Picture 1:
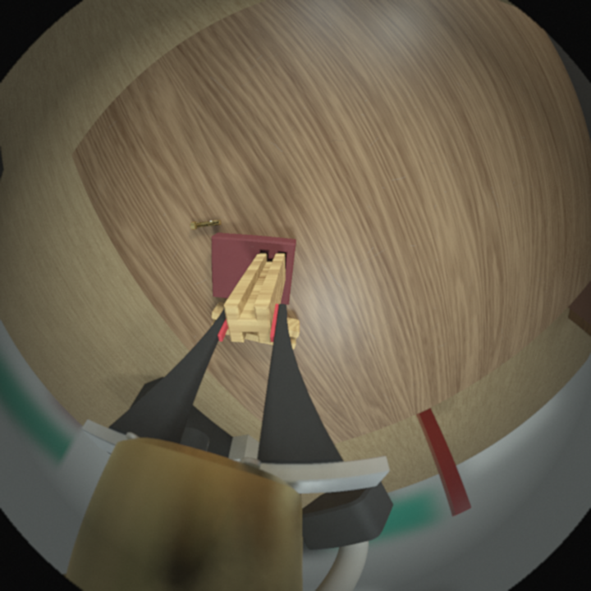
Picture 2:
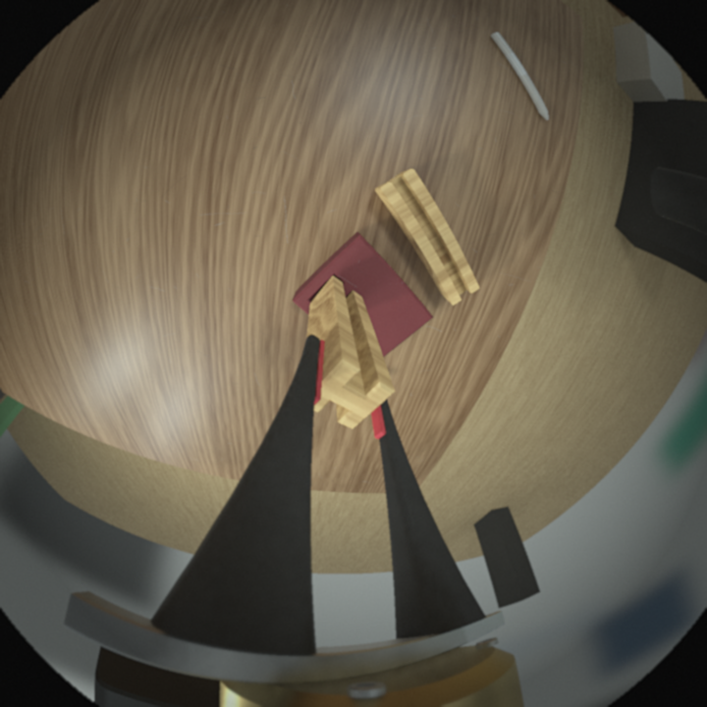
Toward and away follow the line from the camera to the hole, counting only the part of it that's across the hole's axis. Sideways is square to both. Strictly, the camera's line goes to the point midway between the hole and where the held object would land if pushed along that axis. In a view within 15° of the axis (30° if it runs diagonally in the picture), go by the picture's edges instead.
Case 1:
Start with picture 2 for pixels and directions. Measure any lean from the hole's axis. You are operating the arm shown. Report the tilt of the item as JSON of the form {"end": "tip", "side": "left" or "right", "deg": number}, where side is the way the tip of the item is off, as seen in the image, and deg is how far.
{"end": "tip", "side": "left", "deg": 2.0}
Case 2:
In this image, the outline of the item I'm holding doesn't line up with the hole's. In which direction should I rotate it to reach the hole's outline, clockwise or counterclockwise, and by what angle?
Clockwise, 7.3°.
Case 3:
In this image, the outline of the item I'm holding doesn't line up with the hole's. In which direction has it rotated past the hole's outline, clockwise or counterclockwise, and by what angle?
Counterclockwise, 7.3°.
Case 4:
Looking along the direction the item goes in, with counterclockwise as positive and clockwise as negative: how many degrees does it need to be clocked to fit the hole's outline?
-7.3°
